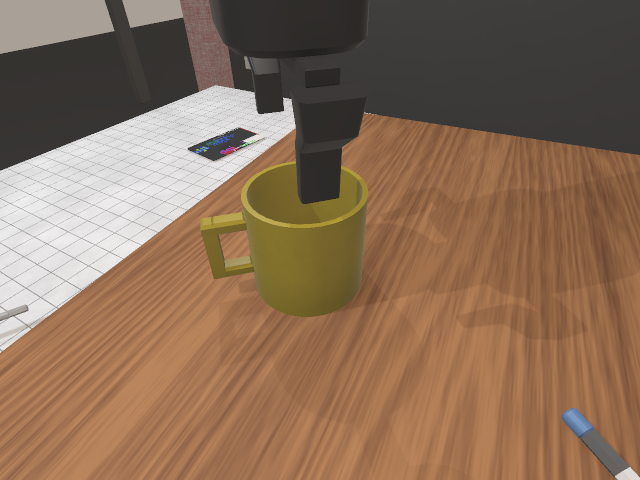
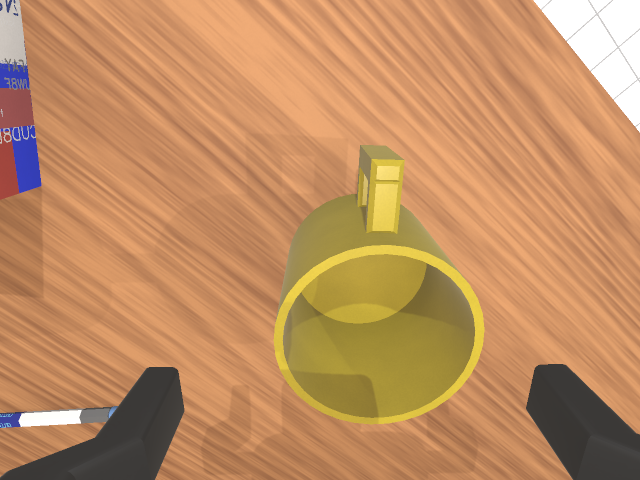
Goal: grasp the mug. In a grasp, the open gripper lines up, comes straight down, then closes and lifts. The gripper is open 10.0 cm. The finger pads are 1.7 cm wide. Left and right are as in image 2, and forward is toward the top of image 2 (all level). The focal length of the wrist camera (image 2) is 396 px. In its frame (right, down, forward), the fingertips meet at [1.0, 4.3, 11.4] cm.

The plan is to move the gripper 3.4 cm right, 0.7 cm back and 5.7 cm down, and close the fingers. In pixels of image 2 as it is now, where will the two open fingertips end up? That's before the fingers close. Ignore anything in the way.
[306, 309] and [539, 307]

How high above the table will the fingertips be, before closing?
5.7 cm

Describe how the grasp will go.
A finger hits the mug on the way in.

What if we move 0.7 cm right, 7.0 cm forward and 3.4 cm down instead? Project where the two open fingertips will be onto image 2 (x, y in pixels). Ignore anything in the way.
[211, 130] and [537, 127]

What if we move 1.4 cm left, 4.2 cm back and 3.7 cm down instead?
[188, 410] and [431, 408]

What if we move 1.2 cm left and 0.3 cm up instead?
[134, 397] and [490, 395]

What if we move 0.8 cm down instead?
[191, 372] and [517, 369]

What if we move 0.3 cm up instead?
[177, 400] and [536, 397]

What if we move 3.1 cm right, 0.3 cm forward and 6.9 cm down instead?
[300, 276] and [523, 275]

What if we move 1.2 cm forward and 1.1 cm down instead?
[190, 334] and [519, 332]

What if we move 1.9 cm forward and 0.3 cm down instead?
[176, 328] and [537, 325]
